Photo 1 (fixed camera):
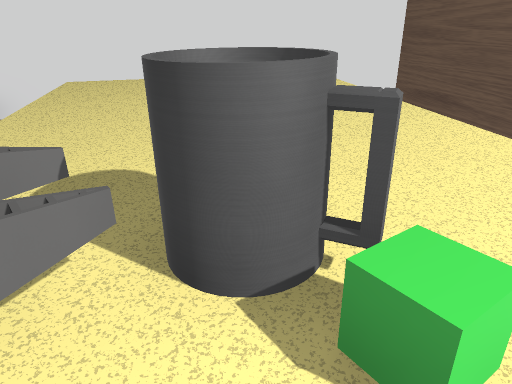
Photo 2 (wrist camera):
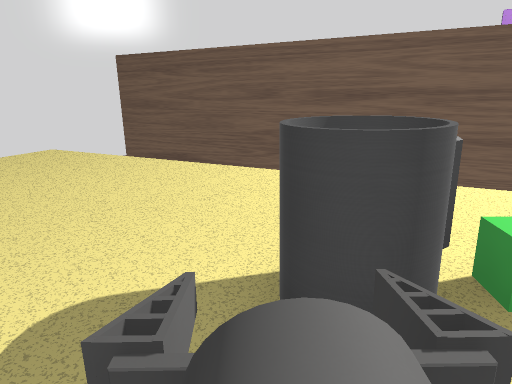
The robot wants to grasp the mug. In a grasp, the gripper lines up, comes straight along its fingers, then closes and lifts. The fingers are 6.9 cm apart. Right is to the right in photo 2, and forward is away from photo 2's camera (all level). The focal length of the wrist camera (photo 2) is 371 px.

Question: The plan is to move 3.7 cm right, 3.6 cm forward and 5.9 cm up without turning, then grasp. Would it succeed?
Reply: No

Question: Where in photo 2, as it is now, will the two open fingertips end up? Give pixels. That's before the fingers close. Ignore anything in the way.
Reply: (284, 126) and (442, 123)
